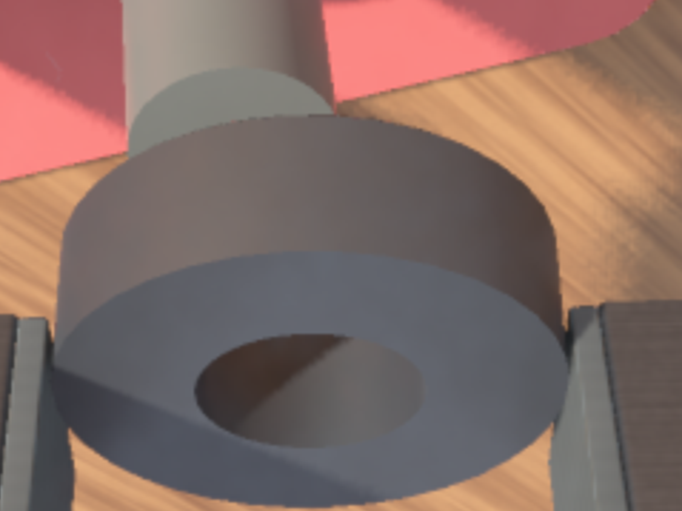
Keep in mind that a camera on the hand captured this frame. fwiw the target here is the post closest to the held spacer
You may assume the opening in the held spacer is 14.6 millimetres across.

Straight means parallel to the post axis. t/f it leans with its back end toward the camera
false
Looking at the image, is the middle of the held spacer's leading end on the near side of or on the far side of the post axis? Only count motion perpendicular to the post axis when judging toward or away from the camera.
Far side
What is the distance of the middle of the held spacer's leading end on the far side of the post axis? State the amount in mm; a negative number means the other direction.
5.3
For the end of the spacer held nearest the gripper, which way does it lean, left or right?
left
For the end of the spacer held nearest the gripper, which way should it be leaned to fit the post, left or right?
right
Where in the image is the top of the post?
(234, 146)
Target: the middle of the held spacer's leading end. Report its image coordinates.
(309, 262)
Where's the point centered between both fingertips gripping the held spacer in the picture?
(310, 389)
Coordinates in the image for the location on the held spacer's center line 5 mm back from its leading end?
(310, 328)
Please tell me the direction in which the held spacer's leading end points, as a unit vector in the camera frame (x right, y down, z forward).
[-0.01, -0.84, 0.54]
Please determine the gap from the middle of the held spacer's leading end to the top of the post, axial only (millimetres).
6.1 mm
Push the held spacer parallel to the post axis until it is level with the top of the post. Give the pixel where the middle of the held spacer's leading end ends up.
(301, 195)
